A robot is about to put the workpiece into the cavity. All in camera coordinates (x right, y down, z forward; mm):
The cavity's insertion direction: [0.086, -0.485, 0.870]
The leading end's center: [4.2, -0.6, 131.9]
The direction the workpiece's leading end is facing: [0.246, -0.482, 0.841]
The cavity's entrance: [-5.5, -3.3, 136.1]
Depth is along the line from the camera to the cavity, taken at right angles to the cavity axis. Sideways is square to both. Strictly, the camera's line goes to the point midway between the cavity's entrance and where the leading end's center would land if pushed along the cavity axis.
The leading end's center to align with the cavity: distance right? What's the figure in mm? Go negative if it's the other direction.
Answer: -10.0
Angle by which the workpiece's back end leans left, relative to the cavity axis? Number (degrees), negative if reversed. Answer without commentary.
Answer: +9
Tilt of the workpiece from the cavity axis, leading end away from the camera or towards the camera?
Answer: Towards
